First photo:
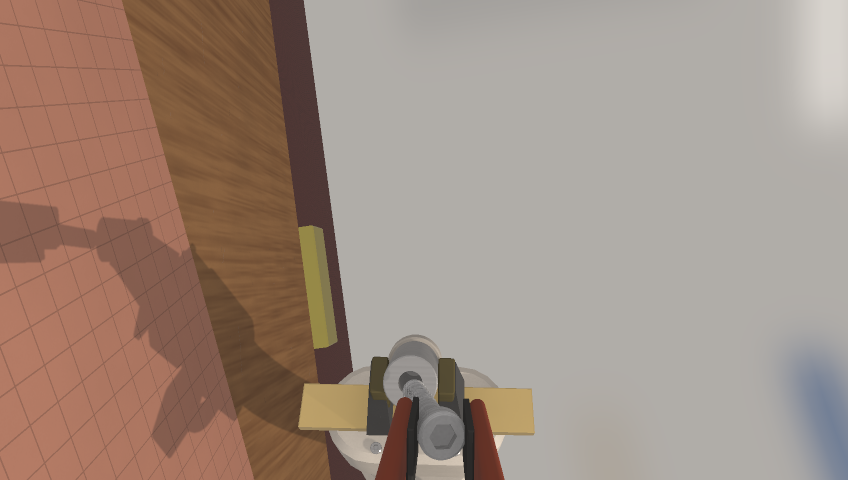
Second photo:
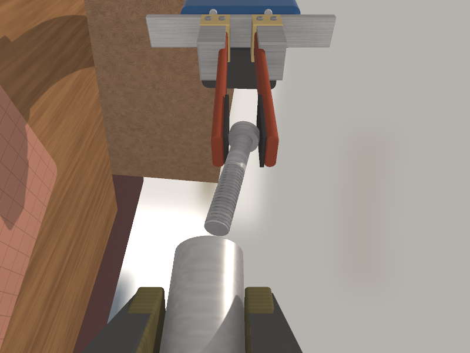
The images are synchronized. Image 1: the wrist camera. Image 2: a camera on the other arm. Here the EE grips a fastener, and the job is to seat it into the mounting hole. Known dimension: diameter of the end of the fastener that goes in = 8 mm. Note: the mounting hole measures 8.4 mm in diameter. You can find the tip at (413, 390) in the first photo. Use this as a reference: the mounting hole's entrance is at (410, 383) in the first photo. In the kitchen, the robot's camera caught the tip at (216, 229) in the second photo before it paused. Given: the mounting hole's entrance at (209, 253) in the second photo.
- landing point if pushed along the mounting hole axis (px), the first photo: (415, 385)
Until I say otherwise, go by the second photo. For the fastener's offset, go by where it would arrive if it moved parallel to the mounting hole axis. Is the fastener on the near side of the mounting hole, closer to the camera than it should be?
Yes
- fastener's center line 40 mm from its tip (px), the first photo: (437, 427)
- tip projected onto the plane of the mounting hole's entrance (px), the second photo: (215, 252)
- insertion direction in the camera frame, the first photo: [0.03, 0.01, 1.00]
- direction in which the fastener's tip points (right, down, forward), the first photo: [-0.17, 0.01, 0.99]
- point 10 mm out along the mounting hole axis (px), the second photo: (211, 224)
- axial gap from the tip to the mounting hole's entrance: 8 mm
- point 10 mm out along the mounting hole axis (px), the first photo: (408, 390)
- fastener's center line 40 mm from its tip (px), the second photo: (241, 144)
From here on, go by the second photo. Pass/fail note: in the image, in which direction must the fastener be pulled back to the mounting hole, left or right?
Left
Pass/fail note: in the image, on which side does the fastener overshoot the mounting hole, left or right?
Right
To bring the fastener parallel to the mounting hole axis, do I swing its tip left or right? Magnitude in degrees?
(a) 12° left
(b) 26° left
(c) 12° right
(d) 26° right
c
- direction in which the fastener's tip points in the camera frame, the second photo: [-0.20, 0.70, -0.69]
